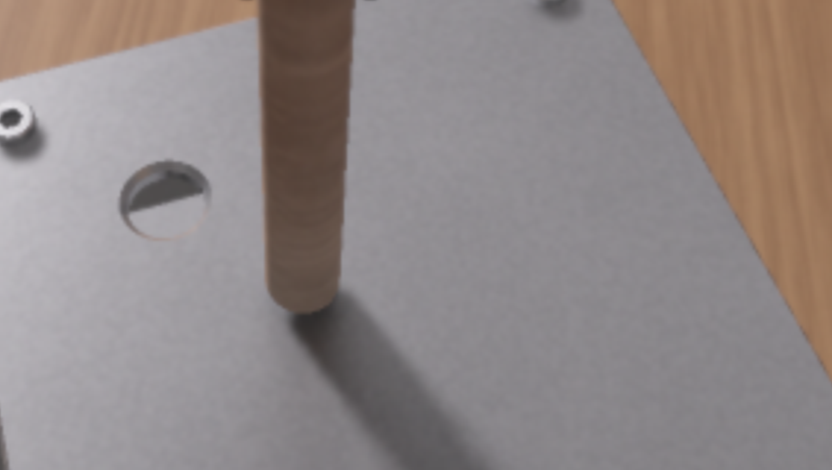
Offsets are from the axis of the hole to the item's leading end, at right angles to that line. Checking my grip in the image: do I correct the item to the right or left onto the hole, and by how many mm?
Left, 10.2 mm

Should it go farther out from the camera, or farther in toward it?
Farther out from the camera, 9.6 mm.

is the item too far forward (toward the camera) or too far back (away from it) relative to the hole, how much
too far forward, 9.6 mm

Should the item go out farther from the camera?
Yes

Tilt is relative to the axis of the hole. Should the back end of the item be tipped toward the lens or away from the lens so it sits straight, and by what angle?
Away from the lens, 6°
